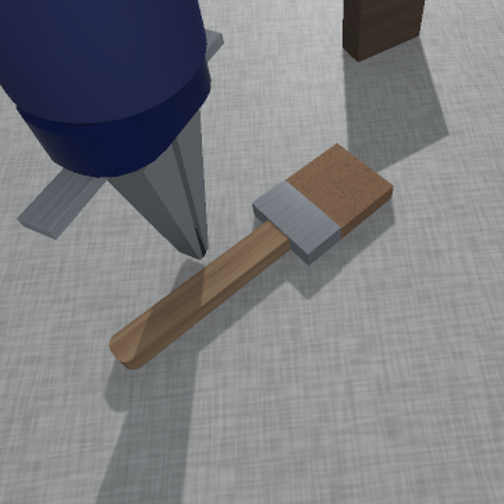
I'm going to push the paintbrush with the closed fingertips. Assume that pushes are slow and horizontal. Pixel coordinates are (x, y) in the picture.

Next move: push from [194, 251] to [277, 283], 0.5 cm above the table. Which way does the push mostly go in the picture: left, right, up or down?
right

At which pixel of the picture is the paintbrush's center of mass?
[280, 233]

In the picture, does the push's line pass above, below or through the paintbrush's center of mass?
Below it

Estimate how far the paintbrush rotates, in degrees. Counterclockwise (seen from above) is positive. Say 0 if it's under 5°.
29
